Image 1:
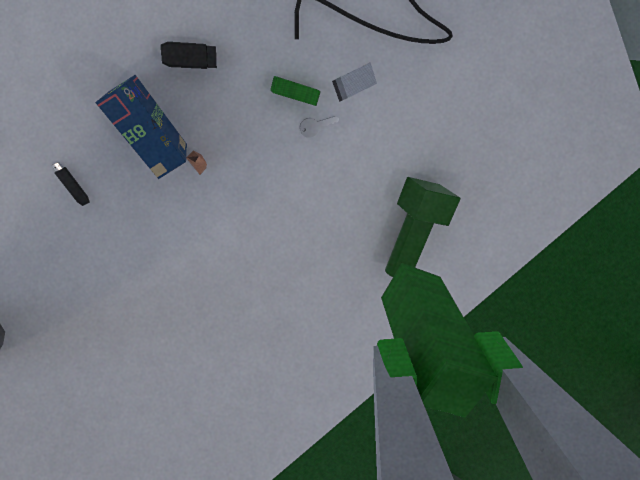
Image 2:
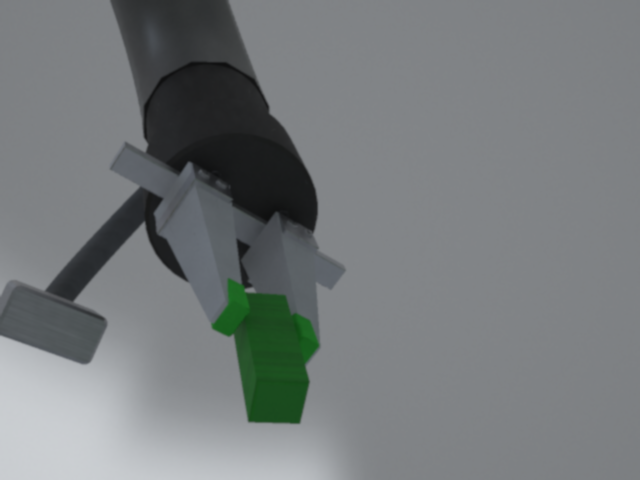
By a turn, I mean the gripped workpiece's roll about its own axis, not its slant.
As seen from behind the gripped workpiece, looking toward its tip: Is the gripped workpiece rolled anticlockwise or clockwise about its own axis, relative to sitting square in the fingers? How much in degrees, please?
clockwise, 26°

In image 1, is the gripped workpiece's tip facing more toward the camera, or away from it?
away
